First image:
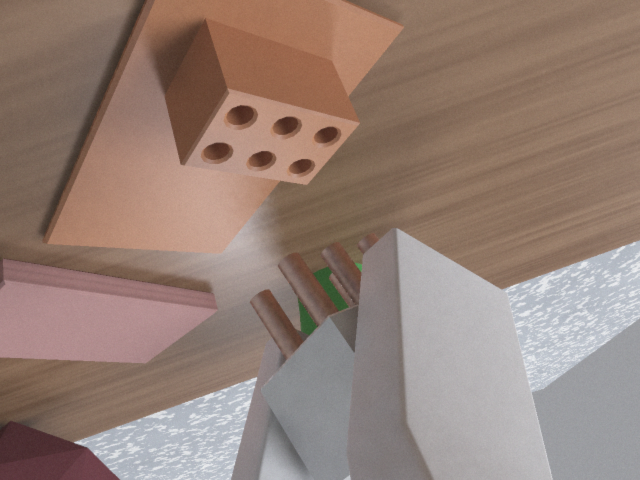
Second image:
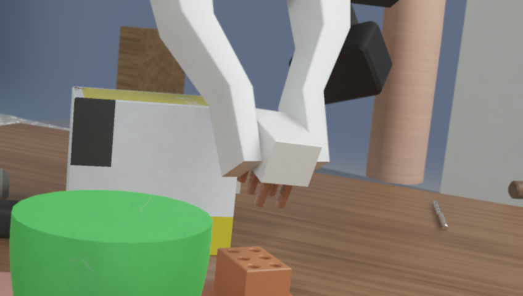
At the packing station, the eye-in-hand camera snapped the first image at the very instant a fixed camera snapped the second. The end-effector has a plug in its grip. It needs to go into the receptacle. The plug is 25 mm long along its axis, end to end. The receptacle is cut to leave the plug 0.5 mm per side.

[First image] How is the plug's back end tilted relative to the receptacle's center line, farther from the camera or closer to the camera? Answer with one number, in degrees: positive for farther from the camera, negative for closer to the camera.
7

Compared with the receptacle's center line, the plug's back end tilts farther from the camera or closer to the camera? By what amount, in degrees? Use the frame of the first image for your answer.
farther, 7 degrees

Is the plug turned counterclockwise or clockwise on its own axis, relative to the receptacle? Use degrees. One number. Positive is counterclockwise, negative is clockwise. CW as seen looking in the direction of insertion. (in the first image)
0

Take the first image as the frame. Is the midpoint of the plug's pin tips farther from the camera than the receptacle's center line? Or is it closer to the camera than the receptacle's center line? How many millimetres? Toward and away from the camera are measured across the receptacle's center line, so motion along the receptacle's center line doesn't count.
farther, 0.2 mm

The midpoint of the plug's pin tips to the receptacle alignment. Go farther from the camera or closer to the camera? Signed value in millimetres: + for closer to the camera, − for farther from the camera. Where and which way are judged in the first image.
0.2

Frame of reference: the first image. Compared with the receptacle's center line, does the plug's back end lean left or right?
right

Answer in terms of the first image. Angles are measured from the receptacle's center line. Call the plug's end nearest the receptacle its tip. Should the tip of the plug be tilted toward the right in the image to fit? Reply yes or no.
yes

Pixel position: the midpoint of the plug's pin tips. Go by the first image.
(315,267)

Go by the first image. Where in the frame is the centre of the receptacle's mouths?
(273,145)

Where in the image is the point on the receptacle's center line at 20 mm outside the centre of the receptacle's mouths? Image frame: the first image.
(310,251)

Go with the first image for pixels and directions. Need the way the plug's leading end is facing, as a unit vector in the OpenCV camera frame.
[-0.55, -0.76, 0.34]

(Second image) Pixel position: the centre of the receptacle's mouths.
(253,257)

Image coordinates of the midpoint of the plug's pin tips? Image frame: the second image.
(260,193)

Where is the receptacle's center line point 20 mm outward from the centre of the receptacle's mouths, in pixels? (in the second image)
(259,200)

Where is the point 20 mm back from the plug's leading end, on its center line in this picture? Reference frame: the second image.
(278,139)

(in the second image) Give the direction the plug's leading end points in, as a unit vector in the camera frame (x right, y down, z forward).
[-0.30, 0.89, 0.36]

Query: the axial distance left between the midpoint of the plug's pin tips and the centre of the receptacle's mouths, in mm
22.5 mm

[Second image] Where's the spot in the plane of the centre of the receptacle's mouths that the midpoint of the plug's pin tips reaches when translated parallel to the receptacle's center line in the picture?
(253,257)

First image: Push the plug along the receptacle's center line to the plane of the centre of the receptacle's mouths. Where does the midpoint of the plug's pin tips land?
(273,146)

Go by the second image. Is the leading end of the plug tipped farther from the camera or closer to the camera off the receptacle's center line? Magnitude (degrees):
farther, 12 degrees

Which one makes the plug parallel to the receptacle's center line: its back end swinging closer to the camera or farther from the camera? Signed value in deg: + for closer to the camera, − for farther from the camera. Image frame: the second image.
-12
